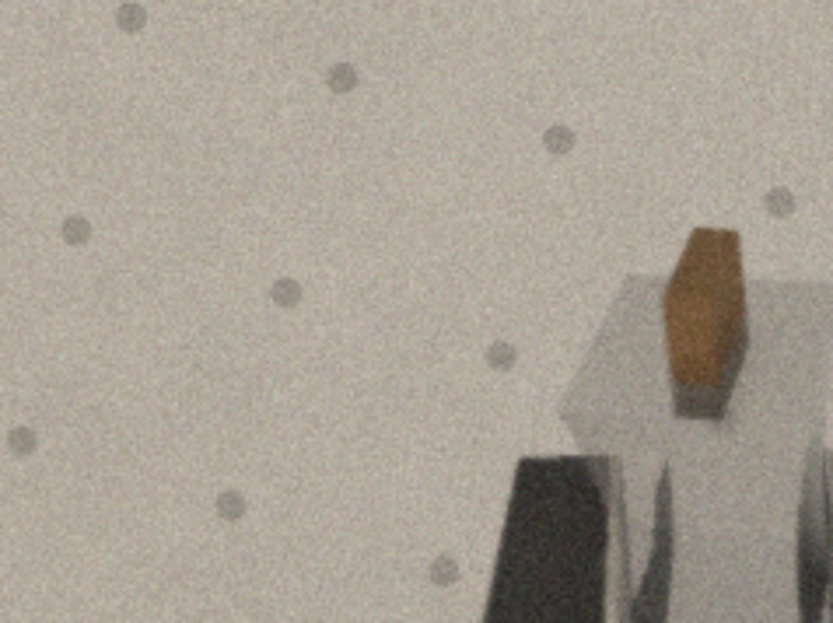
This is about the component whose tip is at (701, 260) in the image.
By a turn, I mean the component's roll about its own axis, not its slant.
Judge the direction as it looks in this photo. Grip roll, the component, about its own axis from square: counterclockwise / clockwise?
clockwise
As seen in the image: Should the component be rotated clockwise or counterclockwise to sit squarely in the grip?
counterclockwise
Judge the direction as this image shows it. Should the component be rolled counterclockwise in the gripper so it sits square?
yes
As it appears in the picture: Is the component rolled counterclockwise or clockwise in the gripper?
clockwise
